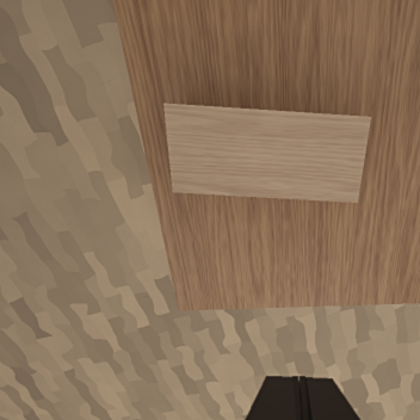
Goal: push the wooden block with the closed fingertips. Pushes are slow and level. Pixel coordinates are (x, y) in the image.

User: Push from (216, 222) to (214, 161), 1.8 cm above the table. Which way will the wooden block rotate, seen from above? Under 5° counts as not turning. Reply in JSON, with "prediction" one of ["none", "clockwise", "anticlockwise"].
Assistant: {"prediction": "clockwise"}
